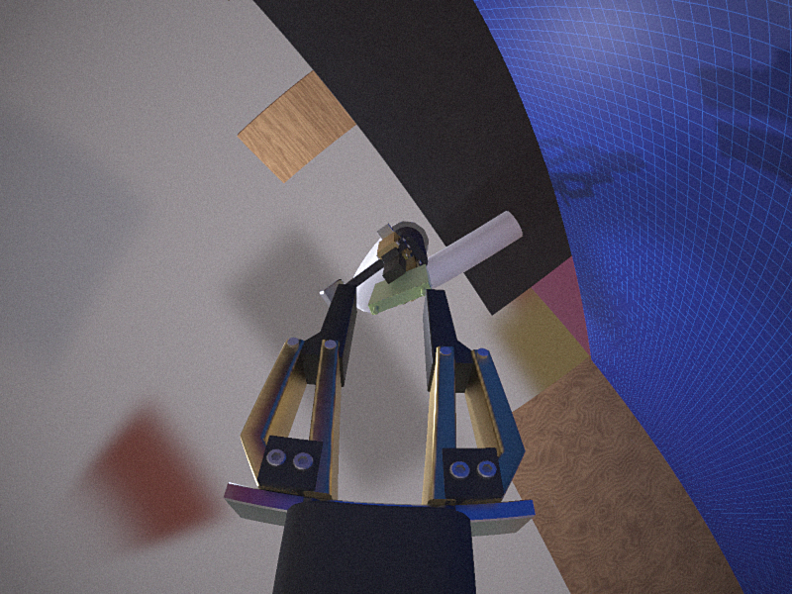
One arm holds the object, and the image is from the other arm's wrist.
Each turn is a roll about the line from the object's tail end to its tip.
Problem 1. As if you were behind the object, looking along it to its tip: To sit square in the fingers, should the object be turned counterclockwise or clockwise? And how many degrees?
13° clockwise
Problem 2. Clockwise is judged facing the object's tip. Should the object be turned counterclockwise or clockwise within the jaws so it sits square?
Counterclockwise
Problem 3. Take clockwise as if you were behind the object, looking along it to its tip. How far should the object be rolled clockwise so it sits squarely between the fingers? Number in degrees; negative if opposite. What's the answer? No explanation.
13
